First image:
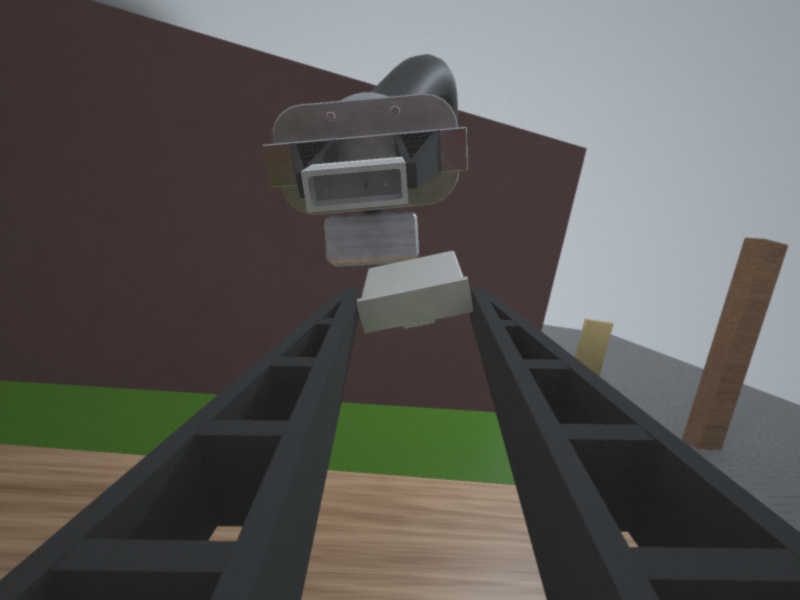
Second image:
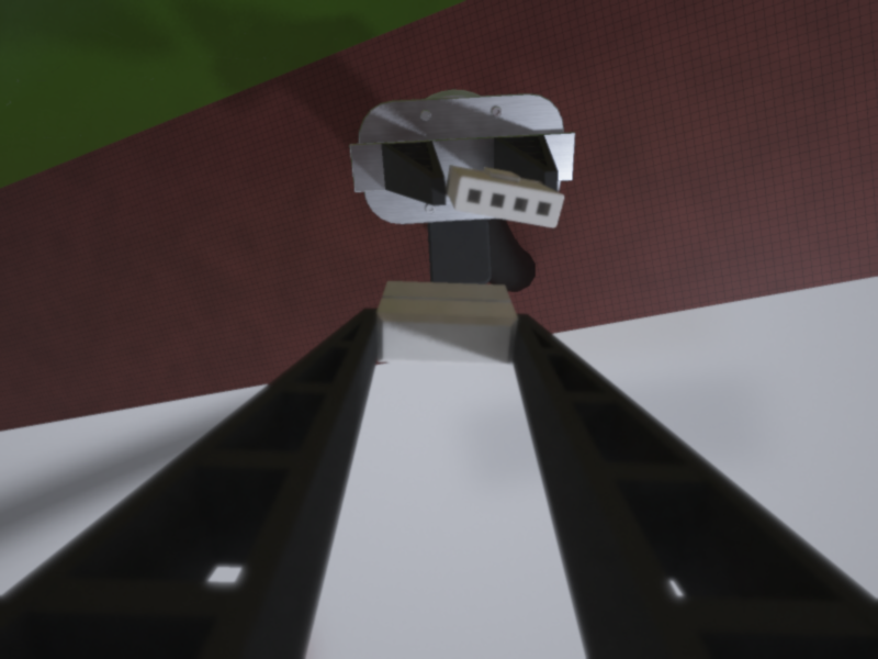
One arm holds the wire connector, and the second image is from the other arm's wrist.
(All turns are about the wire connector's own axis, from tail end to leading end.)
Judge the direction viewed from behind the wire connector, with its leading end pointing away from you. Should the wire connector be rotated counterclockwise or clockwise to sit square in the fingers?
clockwise

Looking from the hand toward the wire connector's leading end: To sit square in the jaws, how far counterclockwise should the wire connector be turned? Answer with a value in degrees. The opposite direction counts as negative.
-13

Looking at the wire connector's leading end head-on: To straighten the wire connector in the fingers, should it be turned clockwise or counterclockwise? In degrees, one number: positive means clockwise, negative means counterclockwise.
-13
